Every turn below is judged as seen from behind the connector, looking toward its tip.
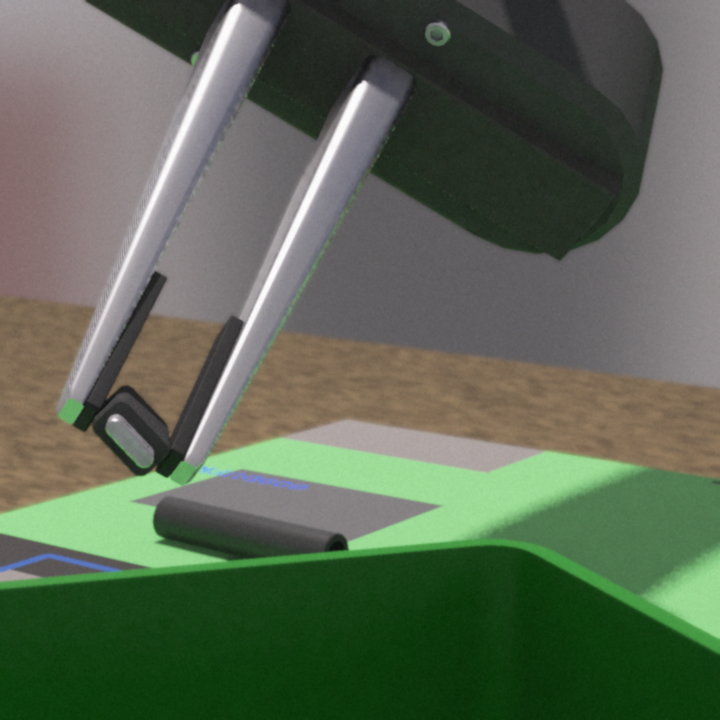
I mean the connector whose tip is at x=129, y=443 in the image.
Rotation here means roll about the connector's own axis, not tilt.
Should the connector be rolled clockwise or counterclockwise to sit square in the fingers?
Clockwise
